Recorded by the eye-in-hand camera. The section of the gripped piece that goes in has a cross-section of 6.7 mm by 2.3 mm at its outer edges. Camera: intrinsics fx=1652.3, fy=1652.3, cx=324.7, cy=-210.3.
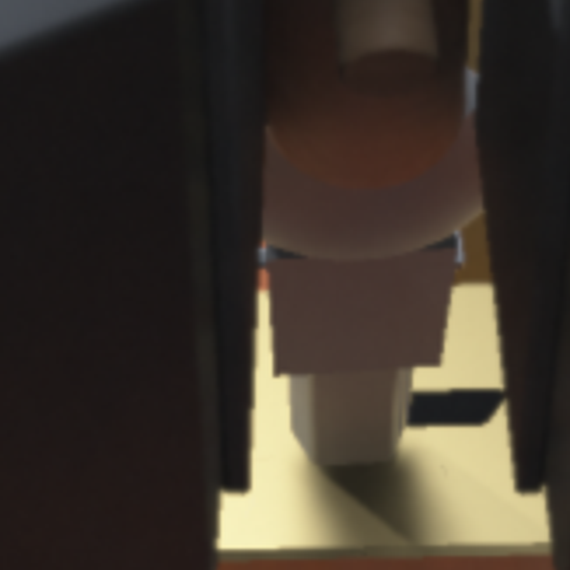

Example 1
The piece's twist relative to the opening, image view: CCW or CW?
CCW

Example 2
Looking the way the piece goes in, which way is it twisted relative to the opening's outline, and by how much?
Counterclockwise, 4.4°

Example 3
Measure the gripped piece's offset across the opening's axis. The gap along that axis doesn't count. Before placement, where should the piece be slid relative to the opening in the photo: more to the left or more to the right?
It should be slid more to the right.

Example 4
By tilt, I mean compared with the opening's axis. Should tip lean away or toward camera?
toward

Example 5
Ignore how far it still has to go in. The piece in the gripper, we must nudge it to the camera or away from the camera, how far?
Away from the camera, 3 mm.

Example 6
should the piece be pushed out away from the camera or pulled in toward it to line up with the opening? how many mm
pushed out away from the camera, 3 mm

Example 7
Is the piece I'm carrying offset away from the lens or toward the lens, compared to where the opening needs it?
It's offset toward the lens.

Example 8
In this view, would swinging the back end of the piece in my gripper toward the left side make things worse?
No

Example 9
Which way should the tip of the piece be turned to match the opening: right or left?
Right

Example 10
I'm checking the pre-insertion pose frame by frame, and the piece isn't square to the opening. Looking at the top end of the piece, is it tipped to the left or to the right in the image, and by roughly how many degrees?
To the right, about 2.8°
